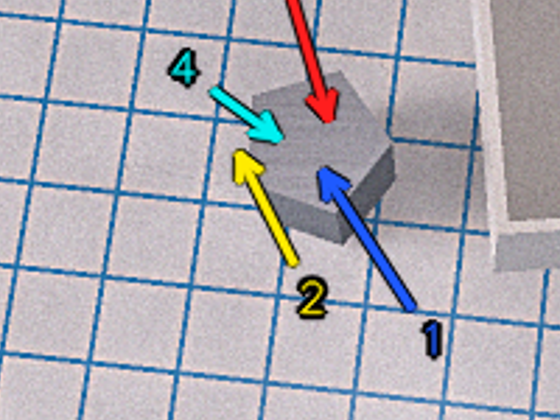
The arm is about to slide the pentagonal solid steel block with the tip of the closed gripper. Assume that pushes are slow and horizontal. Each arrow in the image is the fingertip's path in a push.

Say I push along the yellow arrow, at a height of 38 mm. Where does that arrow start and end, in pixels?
From (293, 262) to (239, 155)

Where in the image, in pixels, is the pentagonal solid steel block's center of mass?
(318, 159)

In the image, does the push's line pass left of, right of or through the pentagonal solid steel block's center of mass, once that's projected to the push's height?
Left of it

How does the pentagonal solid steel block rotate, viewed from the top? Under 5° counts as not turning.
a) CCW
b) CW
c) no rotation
b
